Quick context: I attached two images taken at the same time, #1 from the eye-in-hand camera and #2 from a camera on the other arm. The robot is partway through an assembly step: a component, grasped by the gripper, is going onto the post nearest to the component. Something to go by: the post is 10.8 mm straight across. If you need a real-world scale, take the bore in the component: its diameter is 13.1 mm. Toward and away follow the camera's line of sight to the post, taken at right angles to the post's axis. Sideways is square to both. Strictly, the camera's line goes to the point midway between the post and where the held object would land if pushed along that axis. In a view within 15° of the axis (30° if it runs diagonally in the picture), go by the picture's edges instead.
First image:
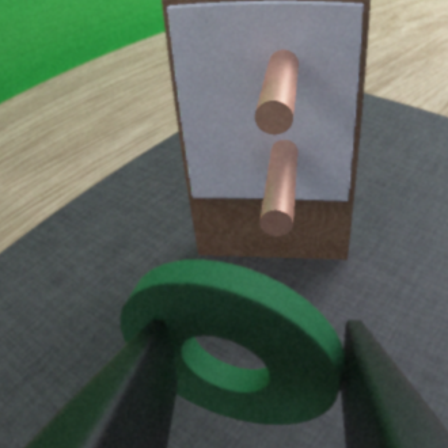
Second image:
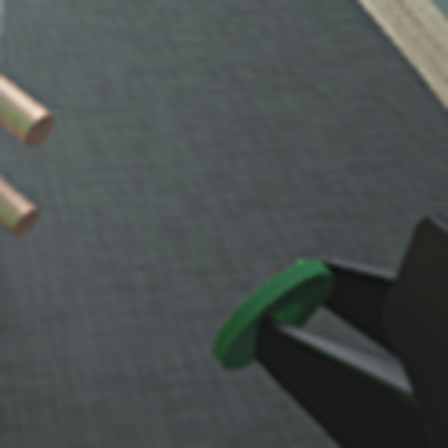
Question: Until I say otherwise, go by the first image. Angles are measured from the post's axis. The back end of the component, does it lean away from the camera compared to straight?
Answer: Yes

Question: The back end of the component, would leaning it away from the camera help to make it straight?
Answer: No

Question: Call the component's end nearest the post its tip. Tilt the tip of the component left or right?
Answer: Left

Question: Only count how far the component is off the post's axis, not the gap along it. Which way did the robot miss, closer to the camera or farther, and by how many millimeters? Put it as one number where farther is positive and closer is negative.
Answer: -3 mm

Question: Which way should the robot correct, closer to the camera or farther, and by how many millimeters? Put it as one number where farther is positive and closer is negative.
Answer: +3 mm

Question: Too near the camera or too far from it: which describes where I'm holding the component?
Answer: Too near the camera.
